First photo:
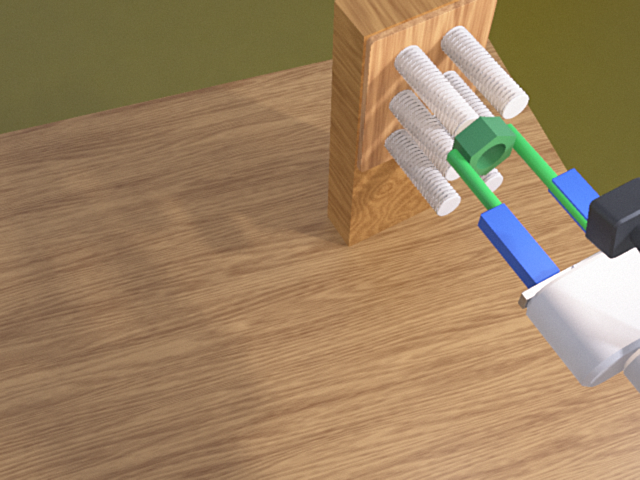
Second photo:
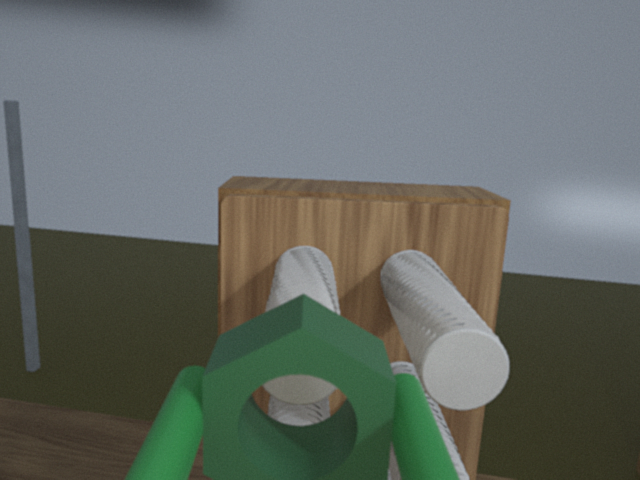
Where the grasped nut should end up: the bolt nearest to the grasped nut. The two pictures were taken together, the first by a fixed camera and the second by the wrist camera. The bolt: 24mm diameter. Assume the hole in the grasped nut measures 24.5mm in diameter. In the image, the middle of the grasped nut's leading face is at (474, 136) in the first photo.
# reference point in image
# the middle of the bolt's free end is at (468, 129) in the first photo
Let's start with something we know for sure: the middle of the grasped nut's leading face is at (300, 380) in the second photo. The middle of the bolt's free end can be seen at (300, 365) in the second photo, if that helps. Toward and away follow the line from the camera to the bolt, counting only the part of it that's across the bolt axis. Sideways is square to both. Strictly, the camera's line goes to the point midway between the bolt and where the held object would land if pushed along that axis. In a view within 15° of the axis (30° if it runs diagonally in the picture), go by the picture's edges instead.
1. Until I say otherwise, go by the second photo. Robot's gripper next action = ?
It's lined up and straight, so slide it straight on.
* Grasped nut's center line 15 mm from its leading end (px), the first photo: (486, 151)
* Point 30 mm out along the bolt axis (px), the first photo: (492, 158)
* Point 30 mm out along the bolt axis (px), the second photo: (297, 434)
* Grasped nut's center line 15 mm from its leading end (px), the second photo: (298, 414)
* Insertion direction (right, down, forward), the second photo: [-0.02, -0.23, 0.97]
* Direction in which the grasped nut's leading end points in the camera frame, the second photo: [-0.01, -0.24, 0.97]
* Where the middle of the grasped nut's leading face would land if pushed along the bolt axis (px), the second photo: (300, 365)
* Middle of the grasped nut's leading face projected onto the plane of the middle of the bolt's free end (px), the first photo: (468, 129)
